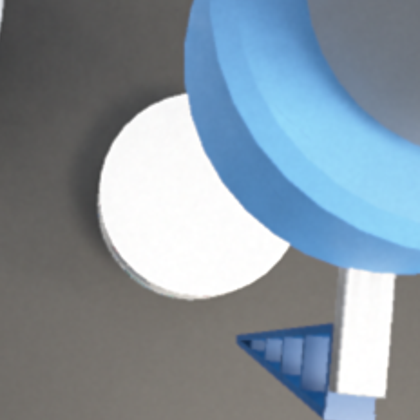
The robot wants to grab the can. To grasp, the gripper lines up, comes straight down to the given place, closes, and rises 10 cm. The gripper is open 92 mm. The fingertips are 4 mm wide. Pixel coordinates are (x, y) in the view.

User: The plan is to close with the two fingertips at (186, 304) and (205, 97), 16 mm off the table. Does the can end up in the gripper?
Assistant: Yes.
